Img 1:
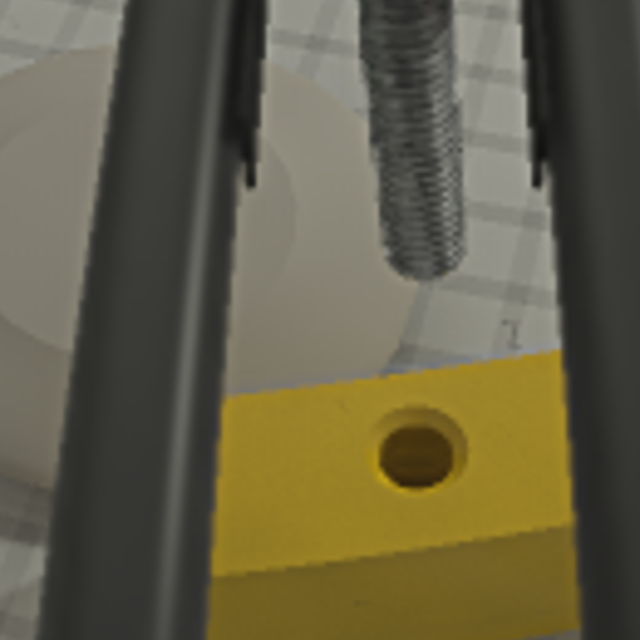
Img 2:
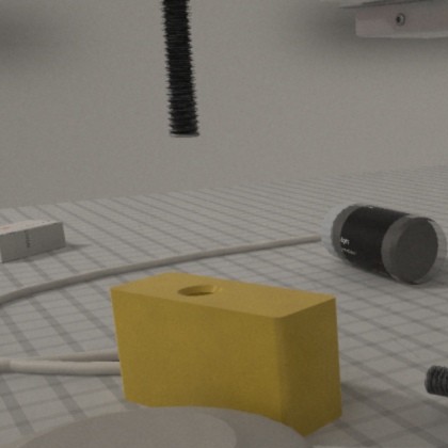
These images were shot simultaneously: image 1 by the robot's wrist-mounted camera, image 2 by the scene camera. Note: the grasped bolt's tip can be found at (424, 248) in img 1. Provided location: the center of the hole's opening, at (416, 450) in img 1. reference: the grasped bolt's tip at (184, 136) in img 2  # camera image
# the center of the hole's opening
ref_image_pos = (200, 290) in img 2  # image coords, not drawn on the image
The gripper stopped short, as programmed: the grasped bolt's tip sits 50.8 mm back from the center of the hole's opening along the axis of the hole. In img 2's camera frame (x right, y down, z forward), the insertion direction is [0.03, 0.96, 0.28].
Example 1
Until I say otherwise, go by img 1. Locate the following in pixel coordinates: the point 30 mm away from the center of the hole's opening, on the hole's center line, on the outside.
(418, 338)

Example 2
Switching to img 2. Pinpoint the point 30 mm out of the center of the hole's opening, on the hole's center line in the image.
(190, 201)

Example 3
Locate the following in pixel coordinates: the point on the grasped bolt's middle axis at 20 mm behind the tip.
(179, 70)

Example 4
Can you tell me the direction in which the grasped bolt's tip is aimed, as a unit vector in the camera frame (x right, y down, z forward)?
[-0.02, 0.95, 0.32]

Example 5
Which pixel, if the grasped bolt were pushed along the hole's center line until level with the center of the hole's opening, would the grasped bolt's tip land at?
(200, 289)

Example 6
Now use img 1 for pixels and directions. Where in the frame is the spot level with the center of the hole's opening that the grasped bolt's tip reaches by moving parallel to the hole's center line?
(419, 453)

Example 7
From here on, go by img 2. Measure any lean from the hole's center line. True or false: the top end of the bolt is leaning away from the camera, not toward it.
False

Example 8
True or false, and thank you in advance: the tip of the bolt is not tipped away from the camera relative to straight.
False

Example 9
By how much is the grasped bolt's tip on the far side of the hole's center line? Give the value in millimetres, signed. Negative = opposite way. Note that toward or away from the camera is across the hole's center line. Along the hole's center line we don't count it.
0.7

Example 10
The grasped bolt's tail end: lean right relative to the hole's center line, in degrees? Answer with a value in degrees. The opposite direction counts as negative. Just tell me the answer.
2

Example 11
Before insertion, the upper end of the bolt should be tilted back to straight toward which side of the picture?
Left
